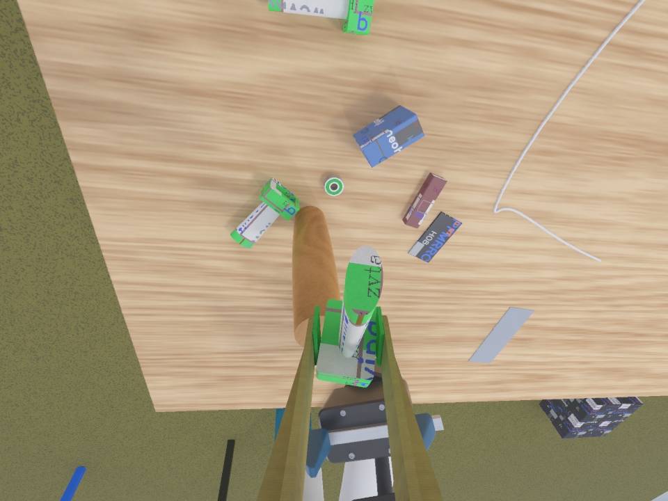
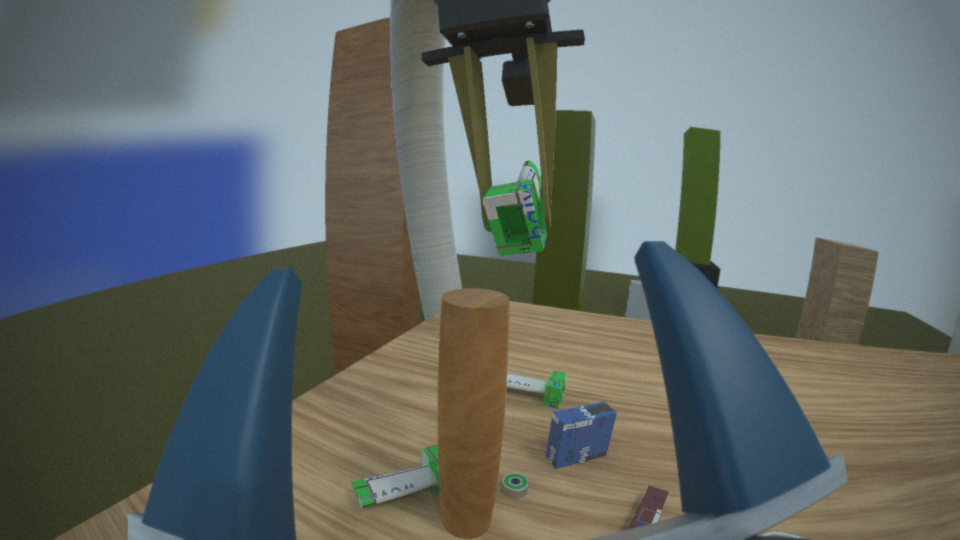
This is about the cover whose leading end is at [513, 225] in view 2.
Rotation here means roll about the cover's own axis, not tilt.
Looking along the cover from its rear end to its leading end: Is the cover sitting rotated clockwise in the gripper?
yes

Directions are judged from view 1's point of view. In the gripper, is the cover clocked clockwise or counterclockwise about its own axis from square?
clockwise
